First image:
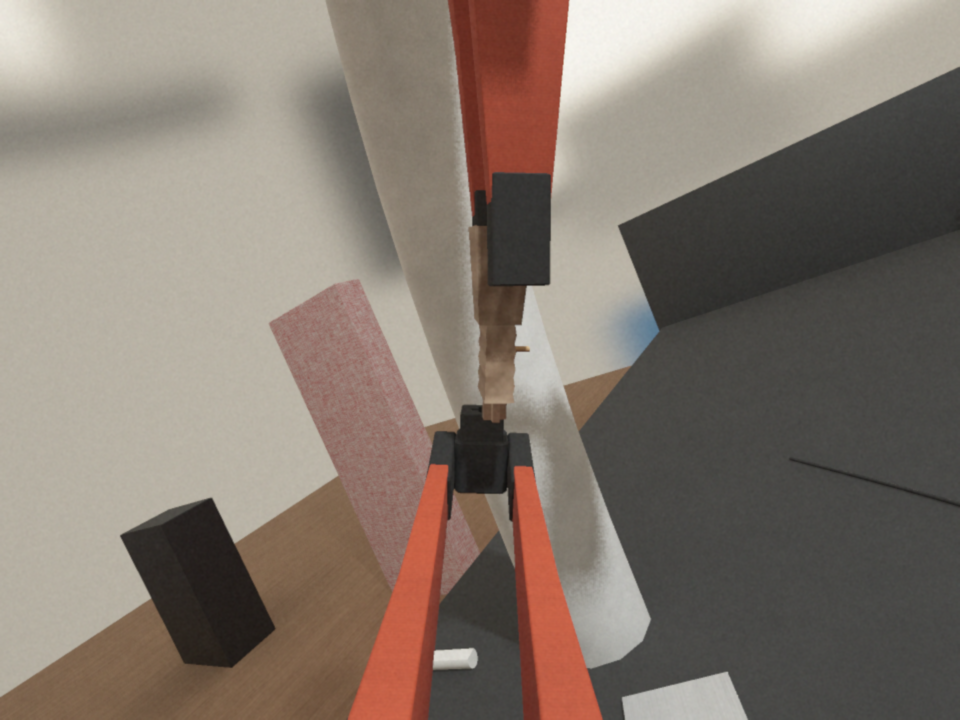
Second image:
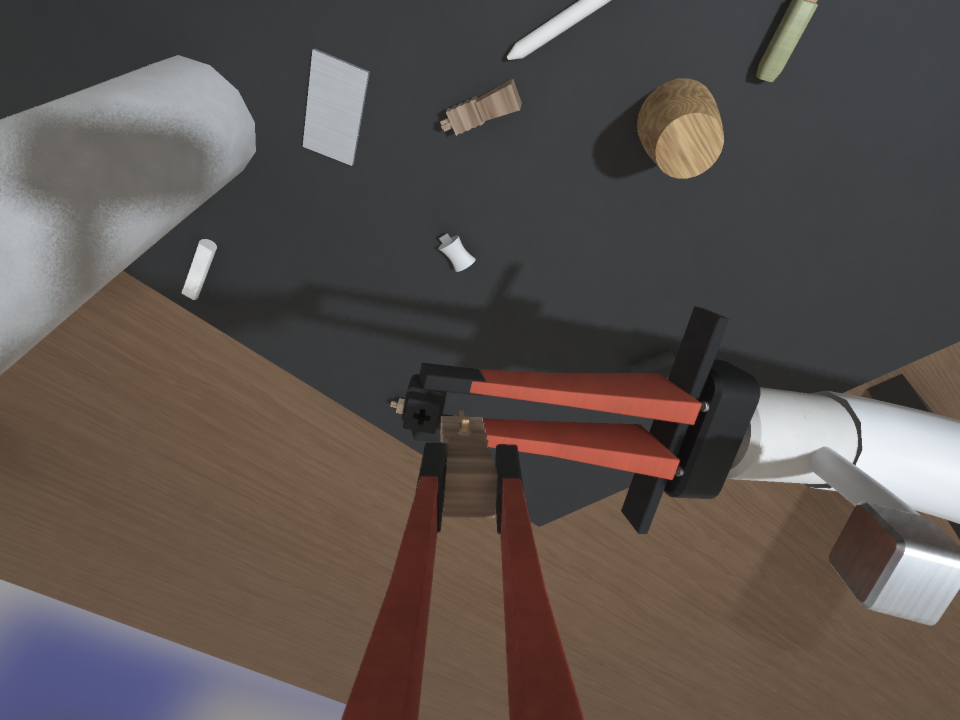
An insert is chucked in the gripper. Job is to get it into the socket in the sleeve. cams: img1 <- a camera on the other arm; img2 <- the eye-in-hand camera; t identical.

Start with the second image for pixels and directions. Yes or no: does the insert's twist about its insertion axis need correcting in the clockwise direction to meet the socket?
Yes

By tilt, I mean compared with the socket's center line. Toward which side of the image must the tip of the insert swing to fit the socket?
Right

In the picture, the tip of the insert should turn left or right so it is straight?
right

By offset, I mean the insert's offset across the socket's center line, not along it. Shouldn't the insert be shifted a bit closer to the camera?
No

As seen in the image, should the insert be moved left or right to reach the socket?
Left

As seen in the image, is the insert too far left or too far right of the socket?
Too far right

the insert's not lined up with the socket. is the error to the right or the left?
to the right
